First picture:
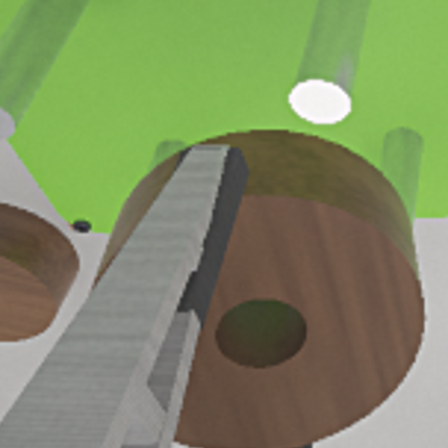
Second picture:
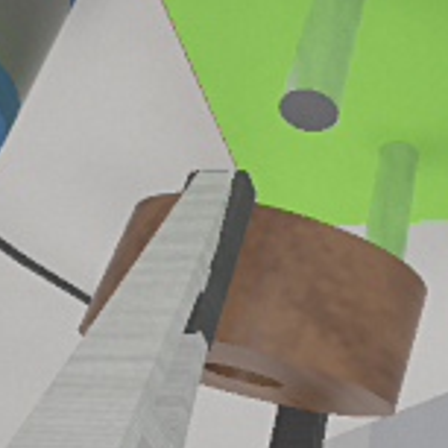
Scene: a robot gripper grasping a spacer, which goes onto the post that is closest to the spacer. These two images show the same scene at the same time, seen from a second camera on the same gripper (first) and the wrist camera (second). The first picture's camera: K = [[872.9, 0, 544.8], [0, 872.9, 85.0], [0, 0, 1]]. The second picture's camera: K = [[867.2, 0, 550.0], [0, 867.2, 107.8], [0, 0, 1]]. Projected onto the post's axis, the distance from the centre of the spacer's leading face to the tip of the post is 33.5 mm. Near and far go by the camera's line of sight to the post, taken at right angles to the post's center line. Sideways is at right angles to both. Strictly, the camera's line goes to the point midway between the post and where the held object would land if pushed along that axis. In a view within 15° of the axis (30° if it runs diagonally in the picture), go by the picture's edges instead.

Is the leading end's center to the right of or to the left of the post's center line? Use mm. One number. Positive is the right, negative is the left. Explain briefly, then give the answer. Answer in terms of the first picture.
Leading end at (268, 255), post at (320, 102)
Gap along the axis ≈ 33.5 mm
Pushed straight on, it lands at (306, 105)
Its miss has a component of 12.2 px to the left
Scale that way ≈ 5.58 px/mm
Offset = 12.2 / 5.58 = 2.2 mm
Answer: -2.2
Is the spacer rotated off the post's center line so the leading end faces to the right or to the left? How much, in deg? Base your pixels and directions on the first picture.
6° left
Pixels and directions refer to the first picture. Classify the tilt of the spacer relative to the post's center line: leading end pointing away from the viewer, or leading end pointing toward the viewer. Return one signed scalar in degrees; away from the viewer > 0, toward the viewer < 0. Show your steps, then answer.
If it were straight, the spacer would be seen about 56° from end-on
It's seen about 36° from end-on
Its rear end leans 56 - 36 = 20° toward the viewer, so its leading end points away from the viewer
Answer: 20
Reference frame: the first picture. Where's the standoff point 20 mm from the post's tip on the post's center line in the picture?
(300, 185)
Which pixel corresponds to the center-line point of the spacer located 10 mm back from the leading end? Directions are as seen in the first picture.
(265, 296)
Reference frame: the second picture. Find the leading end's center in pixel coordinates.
(284, 256)
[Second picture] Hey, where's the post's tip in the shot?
(308, 110)
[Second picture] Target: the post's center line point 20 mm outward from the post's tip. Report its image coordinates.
(286, 193)
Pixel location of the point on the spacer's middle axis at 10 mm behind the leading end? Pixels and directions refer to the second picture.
(262, 319)
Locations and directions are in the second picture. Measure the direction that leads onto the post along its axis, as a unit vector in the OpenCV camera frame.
[-0.02, -0.69, 0.73]
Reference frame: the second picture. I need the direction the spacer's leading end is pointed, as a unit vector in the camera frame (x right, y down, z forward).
[0.19, -0.85, 0.48]
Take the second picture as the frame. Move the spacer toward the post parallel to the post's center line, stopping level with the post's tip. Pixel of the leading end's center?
(322, 107)
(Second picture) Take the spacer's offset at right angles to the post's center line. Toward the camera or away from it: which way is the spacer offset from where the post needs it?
Toward
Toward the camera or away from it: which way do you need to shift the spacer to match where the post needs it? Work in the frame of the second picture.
Away
